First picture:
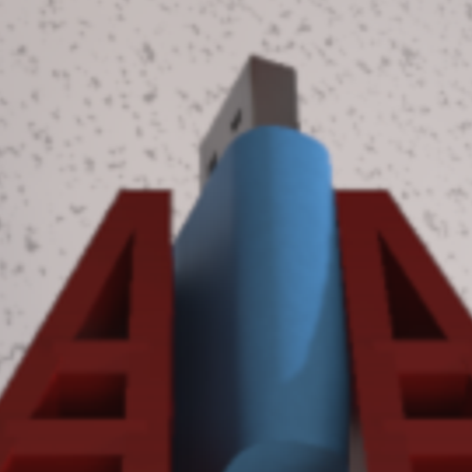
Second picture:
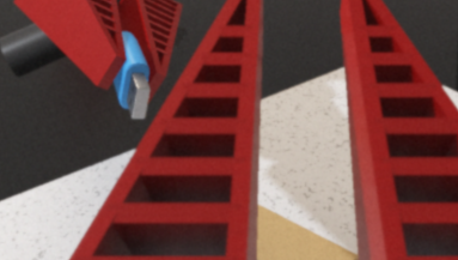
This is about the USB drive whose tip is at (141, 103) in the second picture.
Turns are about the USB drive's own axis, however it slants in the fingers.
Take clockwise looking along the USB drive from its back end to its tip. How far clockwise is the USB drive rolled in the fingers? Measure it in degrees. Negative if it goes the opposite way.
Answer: 22
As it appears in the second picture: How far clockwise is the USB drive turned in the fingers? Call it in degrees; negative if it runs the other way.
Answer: -22
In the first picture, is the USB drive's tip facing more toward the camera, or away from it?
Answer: away
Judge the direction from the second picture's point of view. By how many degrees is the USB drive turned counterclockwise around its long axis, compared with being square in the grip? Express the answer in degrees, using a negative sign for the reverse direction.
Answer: 22
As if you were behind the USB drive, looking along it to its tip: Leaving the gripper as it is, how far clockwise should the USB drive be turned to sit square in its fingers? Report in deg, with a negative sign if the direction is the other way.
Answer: -22
